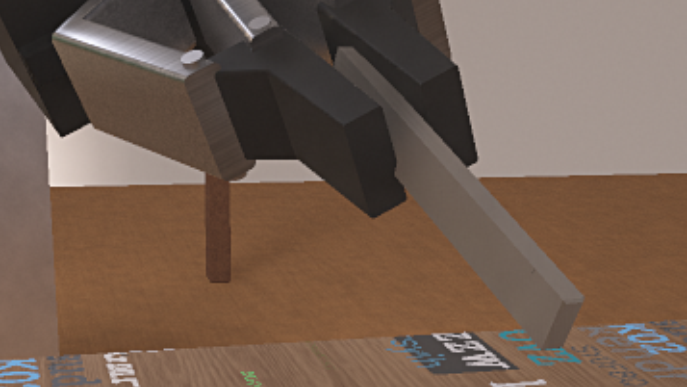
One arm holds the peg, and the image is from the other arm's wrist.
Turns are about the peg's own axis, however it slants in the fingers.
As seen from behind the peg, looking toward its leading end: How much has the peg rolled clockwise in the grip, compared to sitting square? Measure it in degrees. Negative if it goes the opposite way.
-27.8
